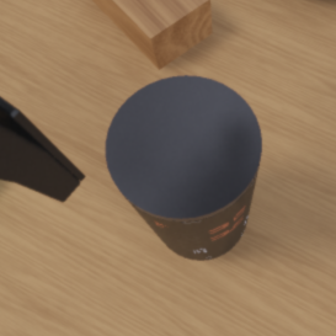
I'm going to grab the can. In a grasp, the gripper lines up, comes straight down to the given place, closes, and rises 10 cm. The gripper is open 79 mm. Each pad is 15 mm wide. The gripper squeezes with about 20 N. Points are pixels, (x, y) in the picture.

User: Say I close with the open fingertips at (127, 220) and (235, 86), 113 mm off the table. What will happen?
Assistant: It's held firmly, and lifts cleanly.
